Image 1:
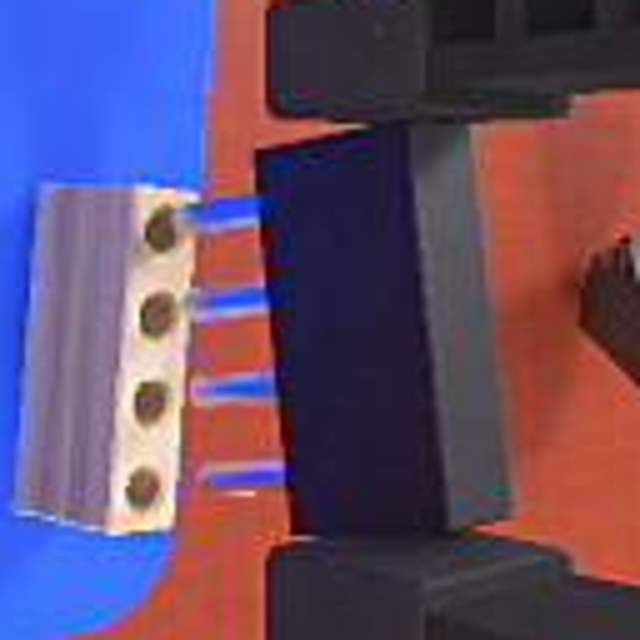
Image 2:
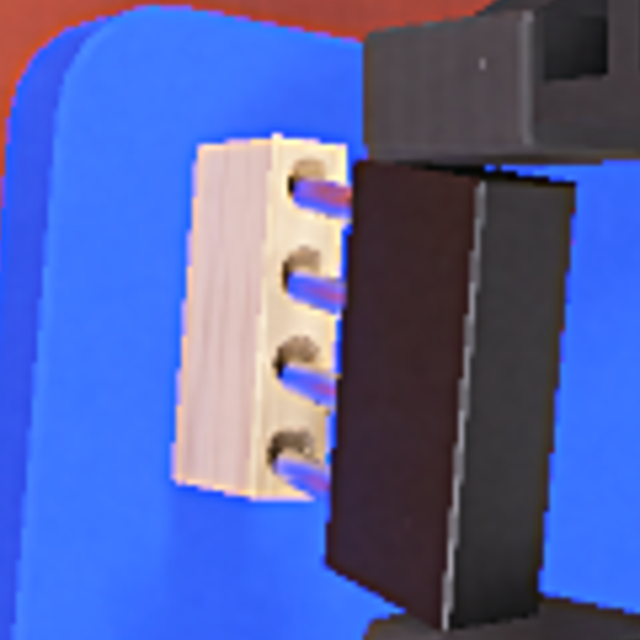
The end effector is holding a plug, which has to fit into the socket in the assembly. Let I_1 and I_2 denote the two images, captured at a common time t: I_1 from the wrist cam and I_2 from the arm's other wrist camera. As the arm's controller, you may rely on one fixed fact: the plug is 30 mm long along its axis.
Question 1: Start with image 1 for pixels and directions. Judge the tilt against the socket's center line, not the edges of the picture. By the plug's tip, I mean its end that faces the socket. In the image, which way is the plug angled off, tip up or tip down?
Tip down
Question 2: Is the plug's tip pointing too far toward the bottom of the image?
Yes
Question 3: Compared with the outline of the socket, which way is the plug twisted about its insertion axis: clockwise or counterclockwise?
It's twisted counterclockwise.
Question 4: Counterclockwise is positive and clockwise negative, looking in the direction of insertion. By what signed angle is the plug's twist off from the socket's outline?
+5°
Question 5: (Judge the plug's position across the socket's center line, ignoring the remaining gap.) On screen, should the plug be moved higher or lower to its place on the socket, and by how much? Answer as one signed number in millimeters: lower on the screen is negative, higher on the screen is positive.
-1 mm
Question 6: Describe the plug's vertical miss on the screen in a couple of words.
Too far up
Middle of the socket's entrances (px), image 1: (156, 358)
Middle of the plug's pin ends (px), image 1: (197, 349)
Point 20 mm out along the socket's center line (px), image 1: (314, 376)
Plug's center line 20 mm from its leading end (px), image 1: (361, 331)
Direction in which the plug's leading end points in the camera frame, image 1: [-0.77, 0.14, 0.63]
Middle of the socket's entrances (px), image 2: (300, 318)
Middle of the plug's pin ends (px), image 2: (299, 331)
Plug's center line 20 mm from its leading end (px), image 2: (430, 377)
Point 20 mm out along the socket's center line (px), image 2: (433, 325)
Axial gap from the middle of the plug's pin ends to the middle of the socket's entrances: 3 mm
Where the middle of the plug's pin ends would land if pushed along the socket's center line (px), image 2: (280, 330)
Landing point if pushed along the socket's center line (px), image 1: (173, 346)
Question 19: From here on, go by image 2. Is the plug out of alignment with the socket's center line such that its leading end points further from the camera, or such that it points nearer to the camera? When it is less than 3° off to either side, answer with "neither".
neither
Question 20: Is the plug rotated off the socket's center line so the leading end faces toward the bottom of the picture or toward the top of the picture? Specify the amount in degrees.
Up, 8°
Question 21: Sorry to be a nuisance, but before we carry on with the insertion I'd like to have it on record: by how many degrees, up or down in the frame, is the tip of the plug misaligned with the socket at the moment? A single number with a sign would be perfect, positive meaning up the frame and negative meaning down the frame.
+8°
